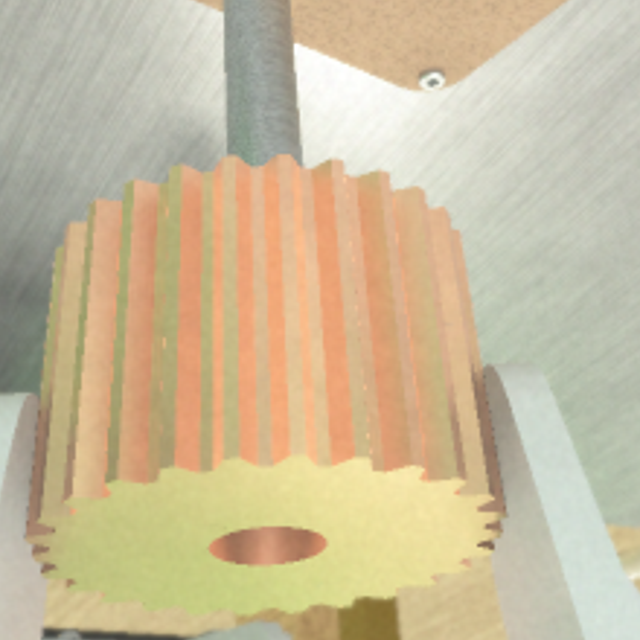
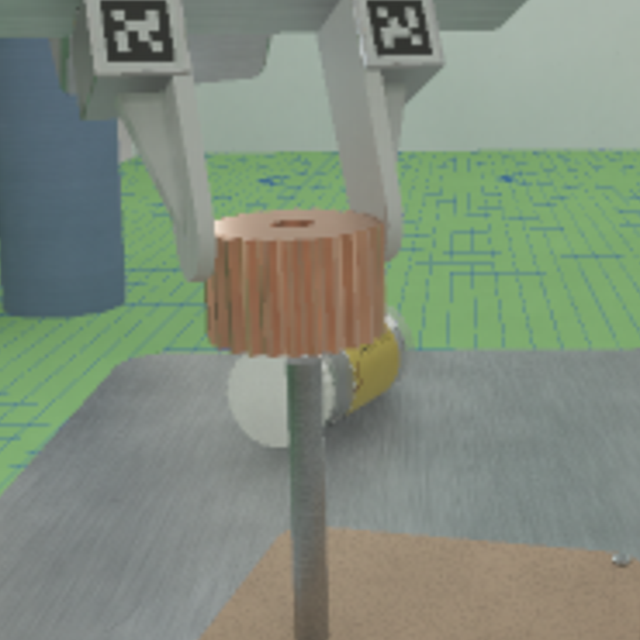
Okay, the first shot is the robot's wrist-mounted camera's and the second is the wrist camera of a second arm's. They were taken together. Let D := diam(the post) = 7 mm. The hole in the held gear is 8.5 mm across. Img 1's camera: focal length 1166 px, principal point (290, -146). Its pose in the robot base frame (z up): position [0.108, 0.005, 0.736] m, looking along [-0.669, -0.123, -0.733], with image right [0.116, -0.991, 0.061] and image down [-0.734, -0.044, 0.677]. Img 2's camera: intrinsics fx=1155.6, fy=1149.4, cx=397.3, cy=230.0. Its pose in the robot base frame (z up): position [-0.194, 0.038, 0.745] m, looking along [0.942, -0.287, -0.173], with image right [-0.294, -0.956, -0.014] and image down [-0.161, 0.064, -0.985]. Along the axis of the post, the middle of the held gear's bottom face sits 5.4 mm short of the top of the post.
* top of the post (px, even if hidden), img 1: (267, 212)
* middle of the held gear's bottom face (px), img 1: (260, 266)
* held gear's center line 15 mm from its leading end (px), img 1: (265, 453)
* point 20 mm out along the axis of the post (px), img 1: (279, 450)
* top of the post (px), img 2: (304, 360)
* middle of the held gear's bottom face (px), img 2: (297, 332)
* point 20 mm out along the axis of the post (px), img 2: (301, 258)
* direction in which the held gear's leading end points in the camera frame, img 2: [0.03, 0.98, 0.18]
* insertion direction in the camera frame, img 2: [0.01, 0.98, 0.17]
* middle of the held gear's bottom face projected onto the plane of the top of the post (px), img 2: (298, 359)
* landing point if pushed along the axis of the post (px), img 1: (257, 208)

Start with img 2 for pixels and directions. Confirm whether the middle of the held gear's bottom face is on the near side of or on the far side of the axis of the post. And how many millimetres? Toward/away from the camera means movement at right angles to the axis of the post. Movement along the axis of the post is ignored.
0.5 mm to the far side

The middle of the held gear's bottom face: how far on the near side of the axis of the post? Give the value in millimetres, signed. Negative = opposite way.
-0.5

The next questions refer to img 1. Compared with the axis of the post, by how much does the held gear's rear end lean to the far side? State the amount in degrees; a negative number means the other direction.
0
